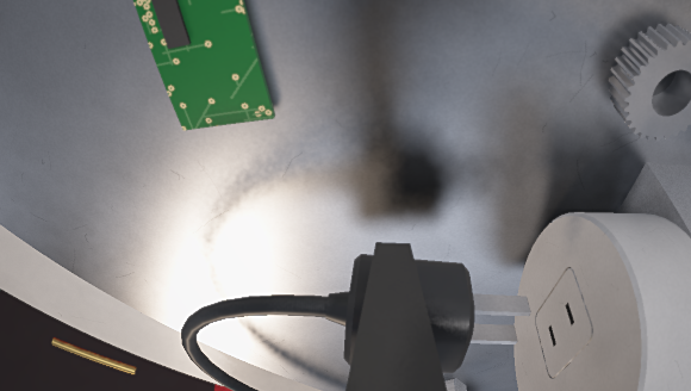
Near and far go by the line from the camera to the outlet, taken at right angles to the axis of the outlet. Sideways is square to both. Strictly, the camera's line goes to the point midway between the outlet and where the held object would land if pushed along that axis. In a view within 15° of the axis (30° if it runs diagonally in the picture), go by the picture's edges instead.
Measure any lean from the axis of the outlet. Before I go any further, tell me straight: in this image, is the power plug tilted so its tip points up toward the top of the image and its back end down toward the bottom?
No
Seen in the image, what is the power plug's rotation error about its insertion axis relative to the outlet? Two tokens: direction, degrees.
anticlockwise 11
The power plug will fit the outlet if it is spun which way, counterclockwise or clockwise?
clockwise
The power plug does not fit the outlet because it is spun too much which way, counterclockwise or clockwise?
counterclockwise
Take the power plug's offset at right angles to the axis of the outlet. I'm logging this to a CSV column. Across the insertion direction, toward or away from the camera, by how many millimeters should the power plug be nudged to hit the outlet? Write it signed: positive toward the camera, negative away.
2
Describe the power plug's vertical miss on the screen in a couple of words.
Too far up
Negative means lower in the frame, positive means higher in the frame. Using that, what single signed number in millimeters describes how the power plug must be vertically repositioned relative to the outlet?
-2 mm
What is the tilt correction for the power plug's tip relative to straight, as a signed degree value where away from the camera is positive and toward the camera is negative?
+4°
